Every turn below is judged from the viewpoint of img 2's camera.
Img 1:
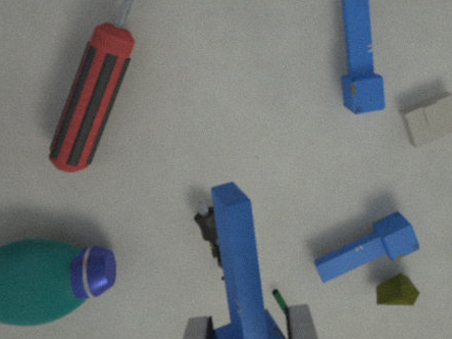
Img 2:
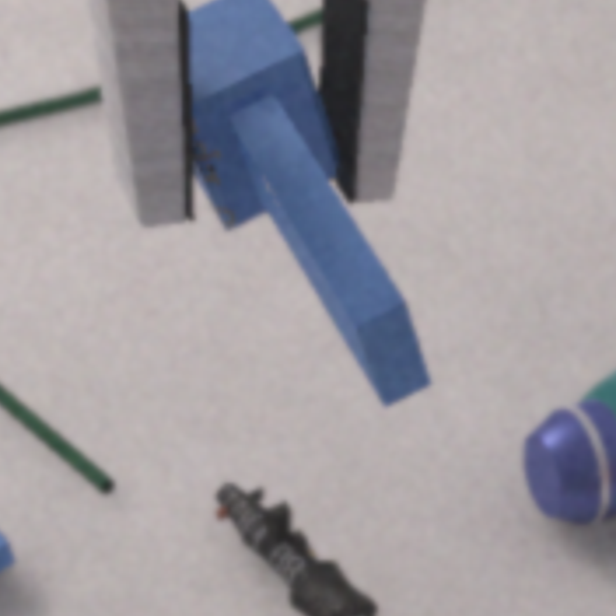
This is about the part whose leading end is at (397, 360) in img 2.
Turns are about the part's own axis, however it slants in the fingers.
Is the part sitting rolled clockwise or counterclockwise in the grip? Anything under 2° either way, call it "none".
Counterclockwise
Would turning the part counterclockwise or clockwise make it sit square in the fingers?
Clockwise
